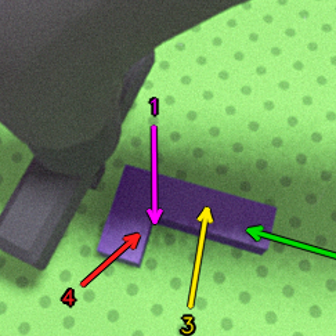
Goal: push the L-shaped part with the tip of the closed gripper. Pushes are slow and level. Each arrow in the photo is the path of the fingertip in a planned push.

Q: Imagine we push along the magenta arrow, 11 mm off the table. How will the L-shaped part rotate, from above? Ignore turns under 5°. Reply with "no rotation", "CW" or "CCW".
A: CCW

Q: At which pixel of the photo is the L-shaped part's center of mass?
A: (178, 215)

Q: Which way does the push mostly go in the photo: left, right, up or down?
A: down

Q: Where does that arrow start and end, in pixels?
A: From (153, 127) to (154, 221)
